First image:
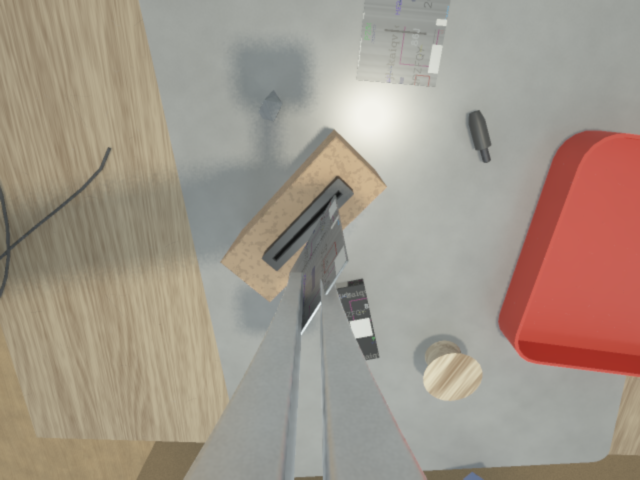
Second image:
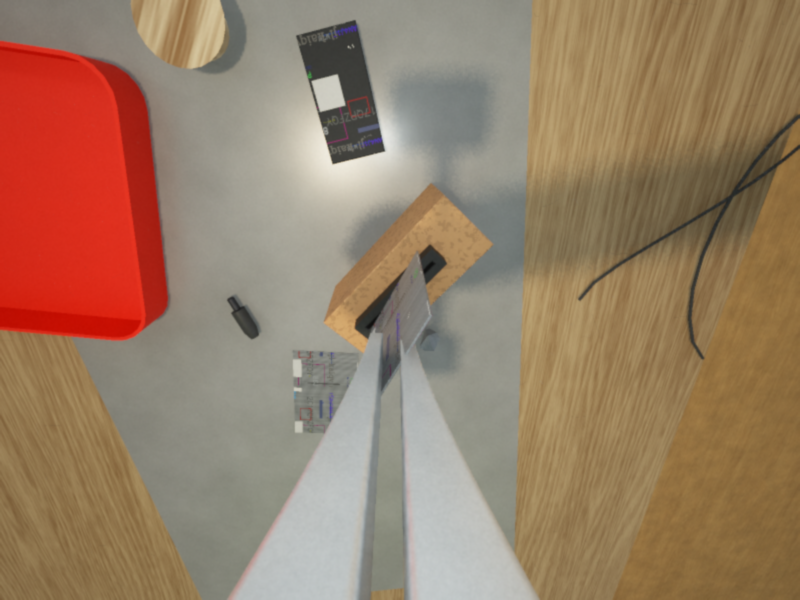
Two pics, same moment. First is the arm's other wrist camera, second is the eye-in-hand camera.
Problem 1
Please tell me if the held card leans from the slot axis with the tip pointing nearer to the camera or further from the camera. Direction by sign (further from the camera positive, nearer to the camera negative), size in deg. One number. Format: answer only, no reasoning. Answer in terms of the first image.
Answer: -1.2
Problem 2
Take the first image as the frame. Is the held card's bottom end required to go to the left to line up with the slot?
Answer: yes
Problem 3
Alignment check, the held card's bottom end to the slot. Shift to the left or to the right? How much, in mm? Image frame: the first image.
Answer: left, 4 mm
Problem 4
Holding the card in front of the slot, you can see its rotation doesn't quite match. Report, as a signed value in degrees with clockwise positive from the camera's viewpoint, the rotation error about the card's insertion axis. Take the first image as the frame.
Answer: -14.2 degrees
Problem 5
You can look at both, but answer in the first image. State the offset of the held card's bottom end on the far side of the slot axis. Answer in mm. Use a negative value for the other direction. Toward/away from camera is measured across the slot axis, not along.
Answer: +4
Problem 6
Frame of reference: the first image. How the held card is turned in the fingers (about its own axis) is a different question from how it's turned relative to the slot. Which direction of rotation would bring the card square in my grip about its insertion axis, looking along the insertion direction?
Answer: Counterclockwise
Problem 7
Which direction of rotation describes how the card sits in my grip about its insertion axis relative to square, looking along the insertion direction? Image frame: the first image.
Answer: Clockwise
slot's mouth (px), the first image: (306, 227)
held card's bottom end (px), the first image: (311, 235)
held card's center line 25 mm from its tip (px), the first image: (311, 253)
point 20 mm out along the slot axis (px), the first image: (304, 239)
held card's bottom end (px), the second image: (393, 291)
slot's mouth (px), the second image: (399, 297)
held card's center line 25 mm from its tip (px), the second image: (393, 309)
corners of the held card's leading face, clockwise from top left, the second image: (415, 252), (417, 253), (373, 328), (372, 327)
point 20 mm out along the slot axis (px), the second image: (400, 311)
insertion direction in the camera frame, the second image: [-0.04, -0.39, 0.92]
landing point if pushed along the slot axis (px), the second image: (393, 290)
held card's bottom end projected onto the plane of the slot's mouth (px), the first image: (311, 234)
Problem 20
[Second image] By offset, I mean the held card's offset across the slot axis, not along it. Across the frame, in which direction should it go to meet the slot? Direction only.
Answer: right
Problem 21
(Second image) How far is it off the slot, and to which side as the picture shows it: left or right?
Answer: 3 mm to the left
